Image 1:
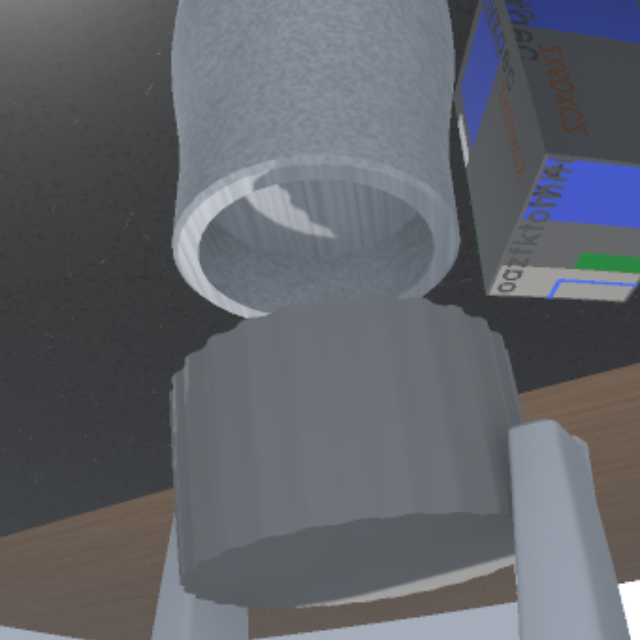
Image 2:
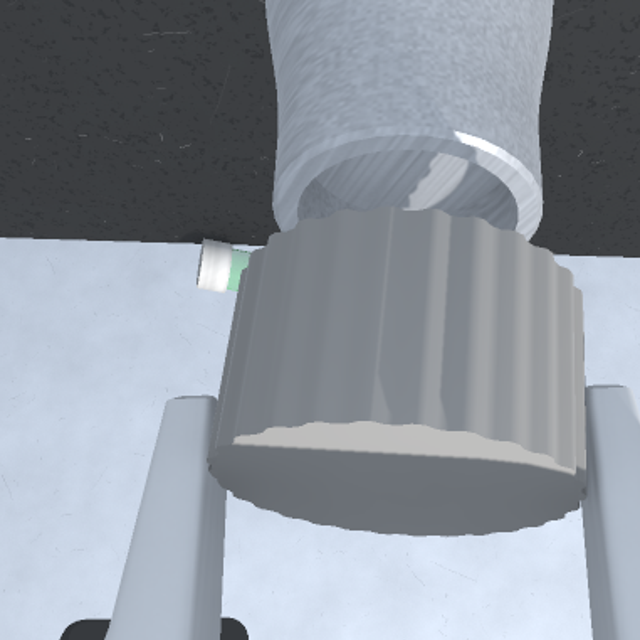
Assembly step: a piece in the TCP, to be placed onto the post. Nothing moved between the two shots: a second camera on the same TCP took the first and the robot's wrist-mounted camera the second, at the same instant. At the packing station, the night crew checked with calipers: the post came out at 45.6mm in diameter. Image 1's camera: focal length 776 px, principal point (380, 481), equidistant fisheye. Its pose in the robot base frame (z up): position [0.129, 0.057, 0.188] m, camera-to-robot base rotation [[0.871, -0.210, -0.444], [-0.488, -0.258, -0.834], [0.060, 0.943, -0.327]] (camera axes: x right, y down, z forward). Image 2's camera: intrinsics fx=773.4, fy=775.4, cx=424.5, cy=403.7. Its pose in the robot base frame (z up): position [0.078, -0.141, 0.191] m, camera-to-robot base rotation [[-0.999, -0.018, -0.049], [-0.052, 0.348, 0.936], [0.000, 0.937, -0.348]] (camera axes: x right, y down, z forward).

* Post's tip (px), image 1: (316, 257)
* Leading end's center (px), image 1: (340, 388)
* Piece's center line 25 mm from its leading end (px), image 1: (362, 546)
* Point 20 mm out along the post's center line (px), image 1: (319, 368)
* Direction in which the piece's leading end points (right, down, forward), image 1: [-0.14, -0.94, 0.32]
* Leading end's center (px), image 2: (411, 312)
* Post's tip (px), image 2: (408, 221)
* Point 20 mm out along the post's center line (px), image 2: (407, 328)
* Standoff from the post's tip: 21 mm
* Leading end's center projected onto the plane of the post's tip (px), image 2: (412, 198)
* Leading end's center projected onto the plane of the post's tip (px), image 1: (335, 276)
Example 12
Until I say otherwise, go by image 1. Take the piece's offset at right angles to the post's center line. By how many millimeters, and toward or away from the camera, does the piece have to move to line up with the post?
6 mm toward the camera.
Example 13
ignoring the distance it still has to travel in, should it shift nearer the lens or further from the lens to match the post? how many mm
nearer the lens, 6 mm
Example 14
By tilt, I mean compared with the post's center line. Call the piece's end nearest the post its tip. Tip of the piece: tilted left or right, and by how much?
Left by 5°
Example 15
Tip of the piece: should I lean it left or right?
Right.
